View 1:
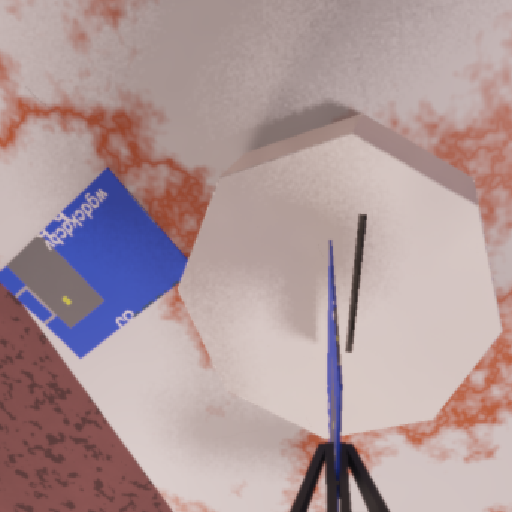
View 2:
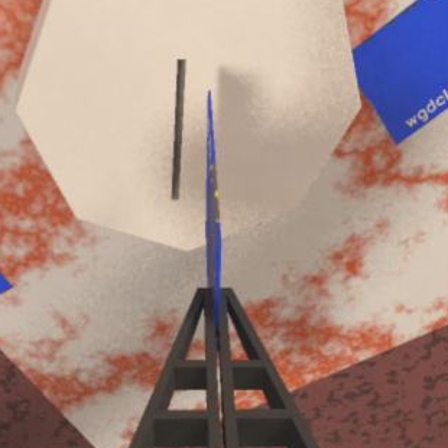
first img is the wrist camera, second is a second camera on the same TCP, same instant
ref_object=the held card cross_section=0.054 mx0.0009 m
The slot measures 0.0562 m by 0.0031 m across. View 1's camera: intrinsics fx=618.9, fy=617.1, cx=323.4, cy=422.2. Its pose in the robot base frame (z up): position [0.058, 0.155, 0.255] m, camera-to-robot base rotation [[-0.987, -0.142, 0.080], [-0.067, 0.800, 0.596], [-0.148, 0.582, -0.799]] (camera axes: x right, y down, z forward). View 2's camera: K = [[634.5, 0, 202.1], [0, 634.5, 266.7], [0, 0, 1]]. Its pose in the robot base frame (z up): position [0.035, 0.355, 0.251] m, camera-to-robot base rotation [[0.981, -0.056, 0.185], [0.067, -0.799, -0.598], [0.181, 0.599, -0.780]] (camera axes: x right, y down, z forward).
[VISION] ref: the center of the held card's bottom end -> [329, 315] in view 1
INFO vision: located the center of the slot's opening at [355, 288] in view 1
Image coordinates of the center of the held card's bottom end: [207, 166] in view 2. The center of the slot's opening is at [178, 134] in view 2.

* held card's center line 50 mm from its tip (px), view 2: [211, 250]
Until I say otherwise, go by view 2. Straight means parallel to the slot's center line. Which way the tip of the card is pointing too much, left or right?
It points too much to the right.
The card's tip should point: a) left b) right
a
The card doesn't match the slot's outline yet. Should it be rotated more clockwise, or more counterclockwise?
It should be rotated more clockwise.
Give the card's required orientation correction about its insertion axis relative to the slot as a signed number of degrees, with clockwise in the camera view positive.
3°
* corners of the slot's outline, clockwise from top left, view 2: [177, 59], [186, 59], [178, 199], [171, 200]
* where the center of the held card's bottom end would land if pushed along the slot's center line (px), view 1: [338, 286]
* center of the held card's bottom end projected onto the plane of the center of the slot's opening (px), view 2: [195, 134]
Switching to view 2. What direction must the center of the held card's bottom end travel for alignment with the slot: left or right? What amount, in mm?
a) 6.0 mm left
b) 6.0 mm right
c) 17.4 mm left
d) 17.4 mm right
a
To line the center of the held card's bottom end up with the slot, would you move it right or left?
left
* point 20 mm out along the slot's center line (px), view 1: [349, 311]
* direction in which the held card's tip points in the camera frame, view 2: [-0.02, -0.60, 0.80]
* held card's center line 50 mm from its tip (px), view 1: [333, 396]
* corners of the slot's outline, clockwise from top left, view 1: [358, 213], [367, 214], [352, 353], [344, 352]
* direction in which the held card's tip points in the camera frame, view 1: [-0.02, -0.60, 0.80]
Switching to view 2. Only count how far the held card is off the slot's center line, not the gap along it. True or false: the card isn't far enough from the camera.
False
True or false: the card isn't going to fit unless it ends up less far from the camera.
True
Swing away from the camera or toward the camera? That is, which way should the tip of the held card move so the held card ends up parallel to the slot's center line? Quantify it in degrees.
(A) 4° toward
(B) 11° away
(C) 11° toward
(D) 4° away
A
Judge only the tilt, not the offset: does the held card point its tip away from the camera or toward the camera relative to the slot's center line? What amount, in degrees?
away, 4°
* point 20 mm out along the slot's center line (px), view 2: [186, 159]
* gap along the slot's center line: 24.9 mm
